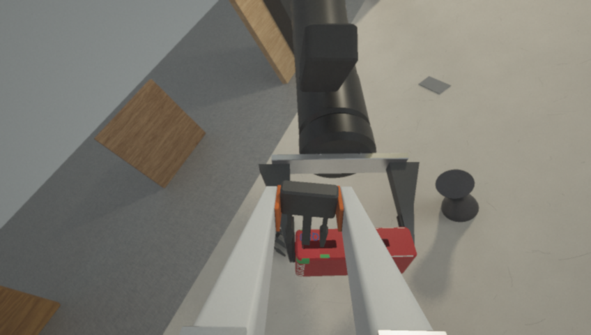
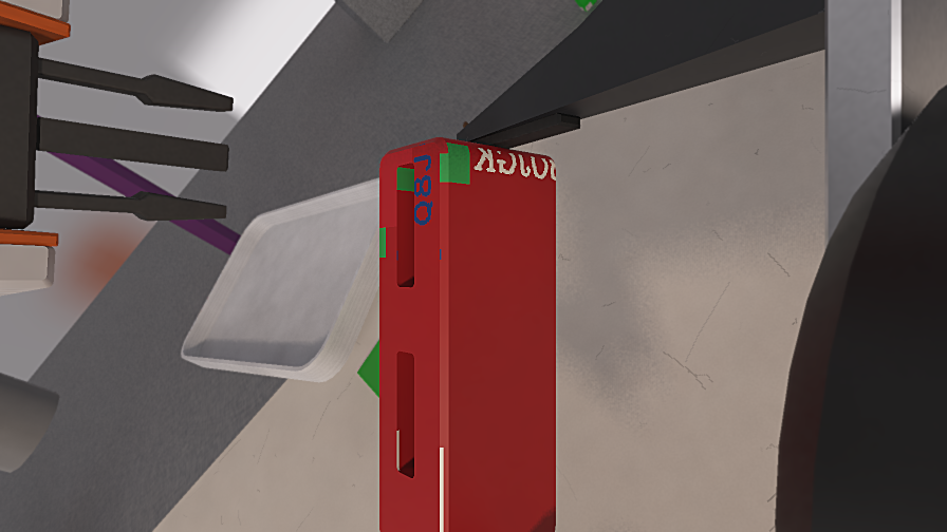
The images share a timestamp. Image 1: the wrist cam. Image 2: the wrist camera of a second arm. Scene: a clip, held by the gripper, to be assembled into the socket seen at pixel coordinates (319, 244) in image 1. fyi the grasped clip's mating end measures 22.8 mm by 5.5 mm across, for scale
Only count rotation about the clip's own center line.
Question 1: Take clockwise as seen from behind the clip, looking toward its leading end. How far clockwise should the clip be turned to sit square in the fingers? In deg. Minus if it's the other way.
-5
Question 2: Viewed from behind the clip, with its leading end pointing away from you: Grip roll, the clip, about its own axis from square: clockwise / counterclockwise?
Clockwise
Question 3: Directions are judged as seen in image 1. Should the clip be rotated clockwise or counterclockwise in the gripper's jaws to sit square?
Counterclockwise
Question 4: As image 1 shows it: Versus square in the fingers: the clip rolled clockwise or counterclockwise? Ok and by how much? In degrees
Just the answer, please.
5 deg clockwise
